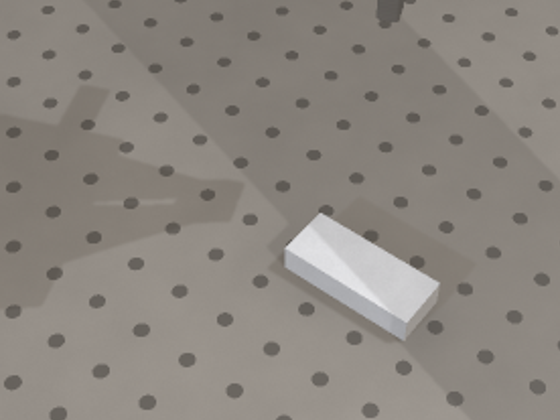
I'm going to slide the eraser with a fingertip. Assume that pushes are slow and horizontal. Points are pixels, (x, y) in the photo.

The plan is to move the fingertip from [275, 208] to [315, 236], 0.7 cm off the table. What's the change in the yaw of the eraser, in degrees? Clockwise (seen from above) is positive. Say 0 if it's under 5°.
0
